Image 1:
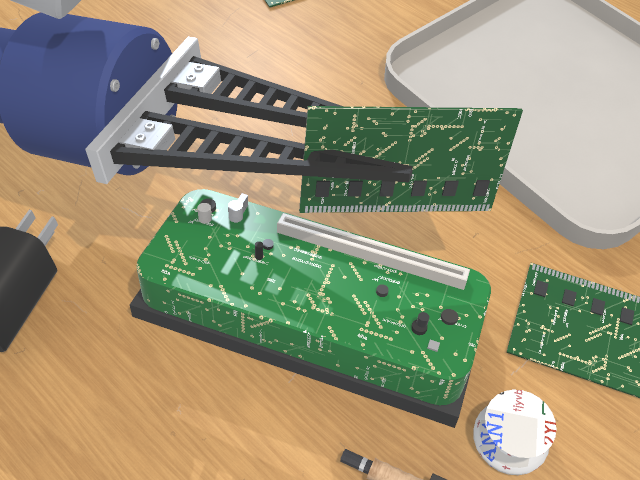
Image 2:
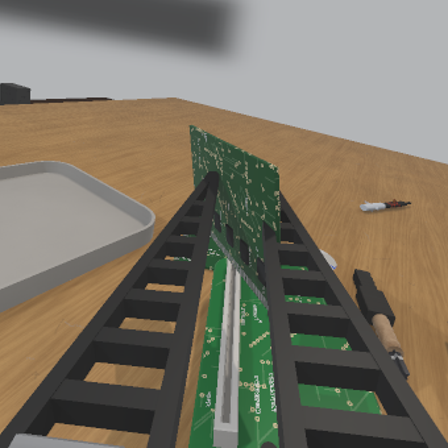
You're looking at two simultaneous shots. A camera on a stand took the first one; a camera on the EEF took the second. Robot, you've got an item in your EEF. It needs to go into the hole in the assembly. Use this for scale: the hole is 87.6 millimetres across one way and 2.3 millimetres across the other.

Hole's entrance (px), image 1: [371, 245]
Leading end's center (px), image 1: [396, 211]
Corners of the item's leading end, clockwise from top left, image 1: [303, 210], [485, 209], [486, 211], [304, 213]
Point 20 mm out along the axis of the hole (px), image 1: [376, 215]
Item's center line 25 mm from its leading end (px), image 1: [405, 166]
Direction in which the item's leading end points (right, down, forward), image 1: [-0.08, 0.73, 0.68]
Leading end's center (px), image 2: [228, 256]
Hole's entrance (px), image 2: [231, 316]
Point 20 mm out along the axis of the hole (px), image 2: [233, 275]
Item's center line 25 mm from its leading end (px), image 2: [225, 204]
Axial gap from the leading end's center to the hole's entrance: 23.7 mm
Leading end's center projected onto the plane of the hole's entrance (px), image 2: [226, 303]
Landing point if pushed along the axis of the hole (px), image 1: [389, 246]

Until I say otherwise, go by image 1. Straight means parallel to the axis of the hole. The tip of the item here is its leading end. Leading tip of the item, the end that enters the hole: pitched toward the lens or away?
Toward the lens

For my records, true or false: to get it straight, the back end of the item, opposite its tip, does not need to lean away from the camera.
True

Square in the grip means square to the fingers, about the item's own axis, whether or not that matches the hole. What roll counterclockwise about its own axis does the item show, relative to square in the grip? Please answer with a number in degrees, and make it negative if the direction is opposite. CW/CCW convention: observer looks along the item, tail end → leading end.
25.8

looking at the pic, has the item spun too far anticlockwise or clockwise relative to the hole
anticlockwise

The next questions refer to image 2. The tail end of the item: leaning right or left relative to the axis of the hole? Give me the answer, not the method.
Left
